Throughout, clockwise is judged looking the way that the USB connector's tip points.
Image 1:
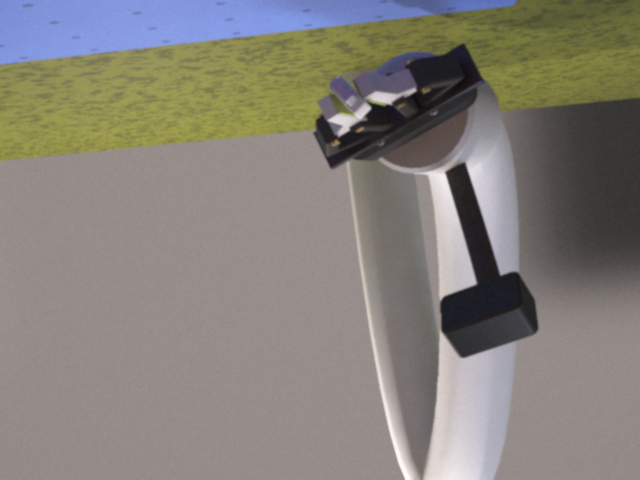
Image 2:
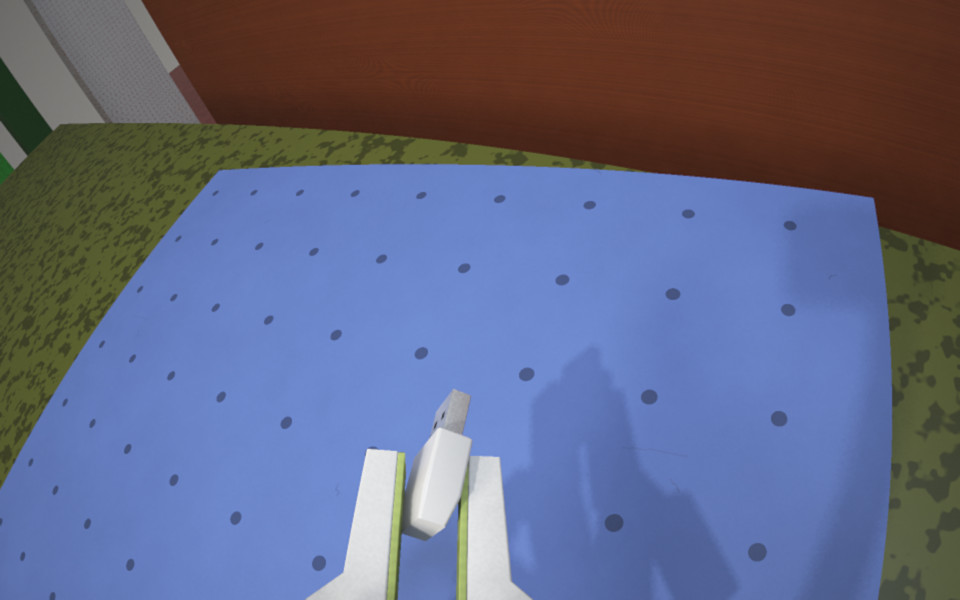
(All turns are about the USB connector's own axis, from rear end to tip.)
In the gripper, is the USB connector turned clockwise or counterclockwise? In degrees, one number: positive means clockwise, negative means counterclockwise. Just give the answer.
17
